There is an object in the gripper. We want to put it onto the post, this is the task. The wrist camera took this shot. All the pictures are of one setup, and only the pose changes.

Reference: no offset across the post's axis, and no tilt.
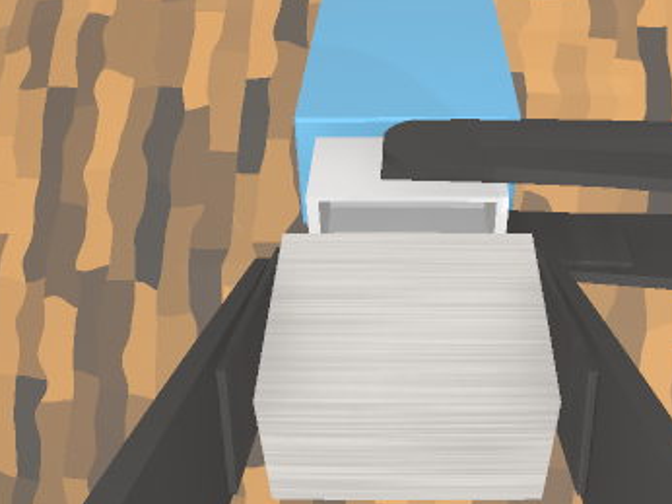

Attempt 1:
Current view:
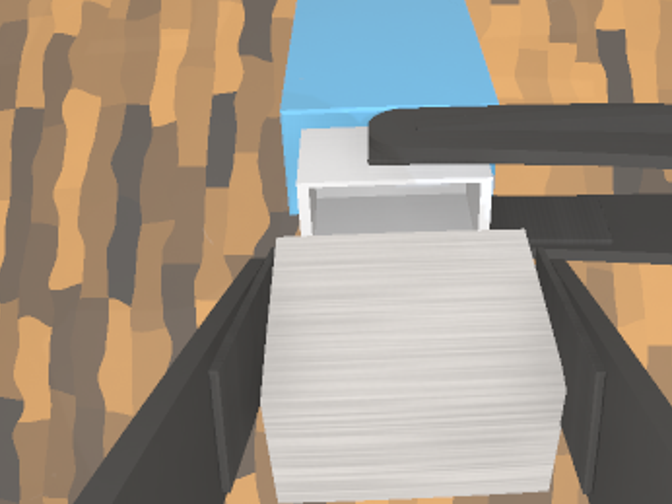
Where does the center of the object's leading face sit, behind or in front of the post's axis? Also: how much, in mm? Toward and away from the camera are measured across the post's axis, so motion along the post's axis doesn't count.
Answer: 0.1 mm behind
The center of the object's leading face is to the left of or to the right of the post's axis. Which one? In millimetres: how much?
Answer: 0.1 mm right
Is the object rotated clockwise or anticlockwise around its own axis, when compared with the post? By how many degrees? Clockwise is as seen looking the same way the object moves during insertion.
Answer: 0.0°
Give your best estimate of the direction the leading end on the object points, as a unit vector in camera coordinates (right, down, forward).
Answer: [-0.05, -0.66, 0.75]
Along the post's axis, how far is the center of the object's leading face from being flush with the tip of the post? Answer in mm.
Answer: 16.9 mm
